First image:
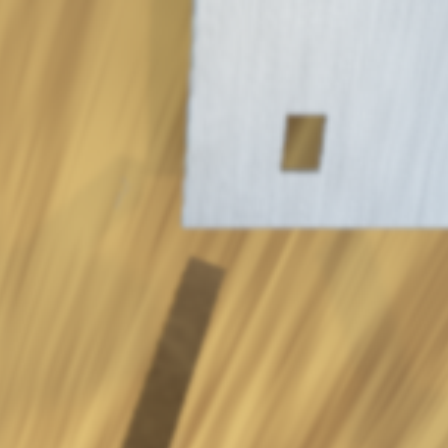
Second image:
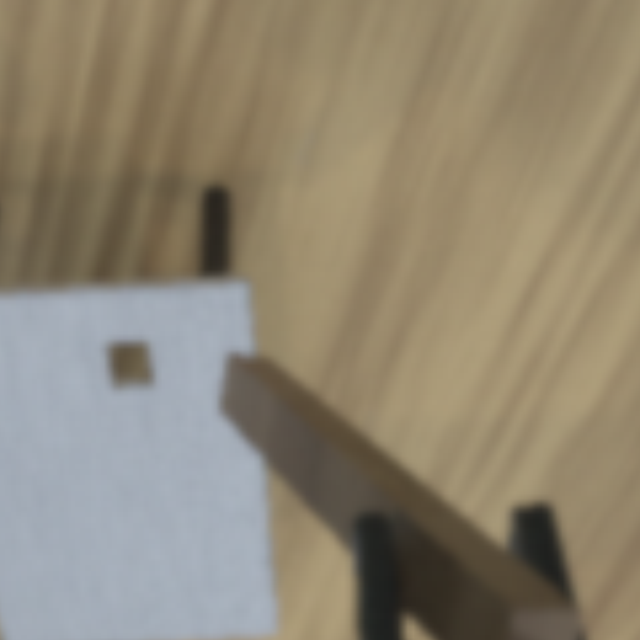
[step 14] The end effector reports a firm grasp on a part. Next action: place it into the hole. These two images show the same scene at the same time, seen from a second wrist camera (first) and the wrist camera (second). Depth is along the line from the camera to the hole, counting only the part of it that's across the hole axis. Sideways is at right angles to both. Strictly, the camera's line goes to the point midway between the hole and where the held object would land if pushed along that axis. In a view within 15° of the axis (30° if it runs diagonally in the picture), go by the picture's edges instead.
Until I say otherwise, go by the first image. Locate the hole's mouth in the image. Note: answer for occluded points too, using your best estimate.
(303, 144)

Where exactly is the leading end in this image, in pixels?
(199, 281)

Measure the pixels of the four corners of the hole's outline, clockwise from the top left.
(286, 115), (327, 115), (320, 172), (280, 172)

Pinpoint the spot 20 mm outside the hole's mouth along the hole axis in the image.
(328, 175)

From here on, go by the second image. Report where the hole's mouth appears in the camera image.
(130, 365)

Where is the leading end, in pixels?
(243, 383)

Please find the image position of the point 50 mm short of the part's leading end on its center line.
(374, 507)

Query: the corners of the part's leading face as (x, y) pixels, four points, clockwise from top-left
(226, 352), (268, 356), (259, 414), (217, 410)

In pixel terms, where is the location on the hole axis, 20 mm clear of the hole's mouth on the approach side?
(121, 455)

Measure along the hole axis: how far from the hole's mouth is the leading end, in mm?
23.5 mm

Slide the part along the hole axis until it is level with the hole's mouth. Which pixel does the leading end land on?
(242, 280)

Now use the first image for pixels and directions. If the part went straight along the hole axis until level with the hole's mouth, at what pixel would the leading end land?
(187, 233)

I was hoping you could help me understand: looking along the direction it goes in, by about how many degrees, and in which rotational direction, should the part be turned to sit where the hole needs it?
16° counterclockwise

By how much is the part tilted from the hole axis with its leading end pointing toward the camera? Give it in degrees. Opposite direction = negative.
12

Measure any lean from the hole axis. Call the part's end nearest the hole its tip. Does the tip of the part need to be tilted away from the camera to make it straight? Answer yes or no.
yes

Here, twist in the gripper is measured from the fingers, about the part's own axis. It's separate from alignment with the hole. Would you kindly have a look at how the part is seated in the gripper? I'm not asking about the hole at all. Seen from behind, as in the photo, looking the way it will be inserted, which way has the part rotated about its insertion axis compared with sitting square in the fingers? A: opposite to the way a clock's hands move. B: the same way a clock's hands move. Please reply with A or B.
B

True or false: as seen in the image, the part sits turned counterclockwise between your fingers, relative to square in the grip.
False

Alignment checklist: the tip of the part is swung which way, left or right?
right

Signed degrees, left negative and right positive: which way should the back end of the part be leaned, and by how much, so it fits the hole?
+26°

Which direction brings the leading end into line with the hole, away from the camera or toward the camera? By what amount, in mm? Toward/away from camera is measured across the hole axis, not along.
Toward, 3.3 mm

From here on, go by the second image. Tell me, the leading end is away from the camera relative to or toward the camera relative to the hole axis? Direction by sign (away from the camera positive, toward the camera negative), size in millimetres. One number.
-16.7

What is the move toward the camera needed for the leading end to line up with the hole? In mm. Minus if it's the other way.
-16.7
